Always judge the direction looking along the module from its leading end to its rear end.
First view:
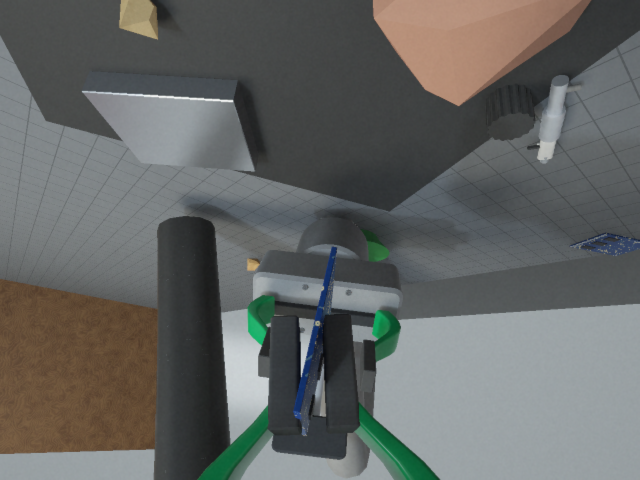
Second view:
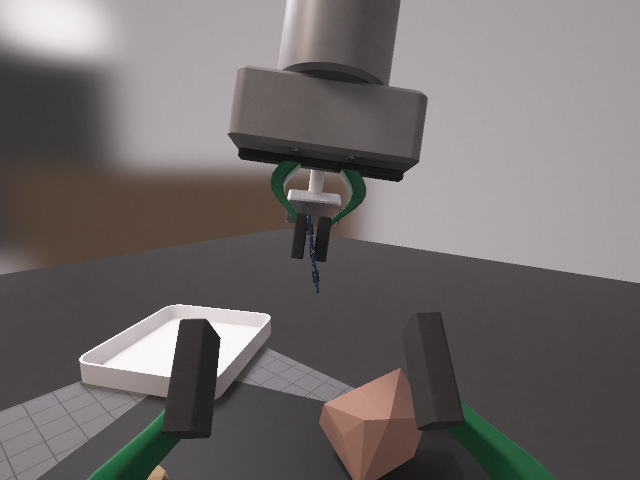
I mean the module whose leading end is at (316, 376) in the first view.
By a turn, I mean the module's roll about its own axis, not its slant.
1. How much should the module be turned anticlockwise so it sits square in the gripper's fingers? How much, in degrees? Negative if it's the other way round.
-15
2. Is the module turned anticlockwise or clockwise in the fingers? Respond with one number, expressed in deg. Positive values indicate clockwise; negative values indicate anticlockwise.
-15
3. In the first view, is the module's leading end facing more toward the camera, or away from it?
Away
